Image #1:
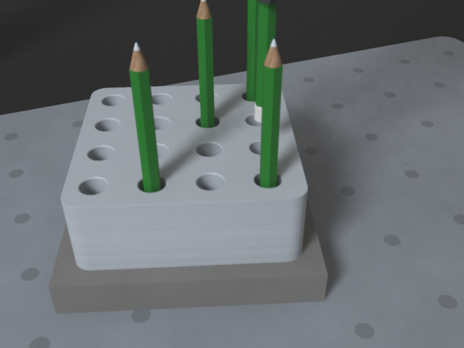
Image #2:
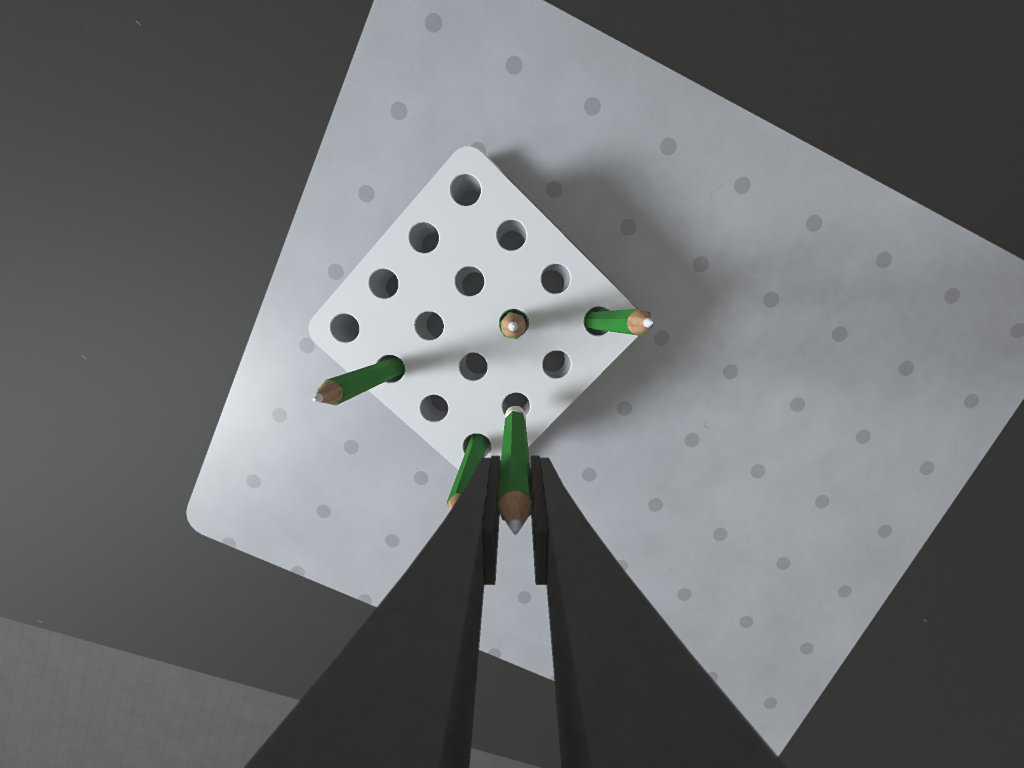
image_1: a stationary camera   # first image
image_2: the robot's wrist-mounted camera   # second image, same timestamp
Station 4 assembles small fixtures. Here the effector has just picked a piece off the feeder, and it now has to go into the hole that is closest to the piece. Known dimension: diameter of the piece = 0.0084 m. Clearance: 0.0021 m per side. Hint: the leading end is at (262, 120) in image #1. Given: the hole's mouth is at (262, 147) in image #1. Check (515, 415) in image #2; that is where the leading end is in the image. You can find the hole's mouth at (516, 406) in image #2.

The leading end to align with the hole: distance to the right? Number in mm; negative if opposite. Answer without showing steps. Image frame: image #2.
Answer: 0
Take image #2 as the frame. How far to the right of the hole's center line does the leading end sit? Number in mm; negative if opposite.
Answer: 0
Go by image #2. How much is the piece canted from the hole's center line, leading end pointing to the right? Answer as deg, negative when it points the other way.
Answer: 0
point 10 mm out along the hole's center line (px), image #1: (262, 130)
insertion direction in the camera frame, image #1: [0.00, 0.80, 0.60]
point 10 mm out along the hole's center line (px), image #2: (516, 411)
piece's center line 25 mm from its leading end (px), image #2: (515, 432)
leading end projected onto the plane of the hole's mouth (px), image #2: (515, 406)
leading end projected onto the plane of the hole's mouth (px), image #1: (262, 147)
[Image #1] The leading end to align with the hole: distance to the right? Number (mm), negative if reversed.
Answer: 0
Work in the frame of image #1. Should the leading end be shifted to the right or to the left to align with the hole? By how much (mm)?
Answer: 0 mm
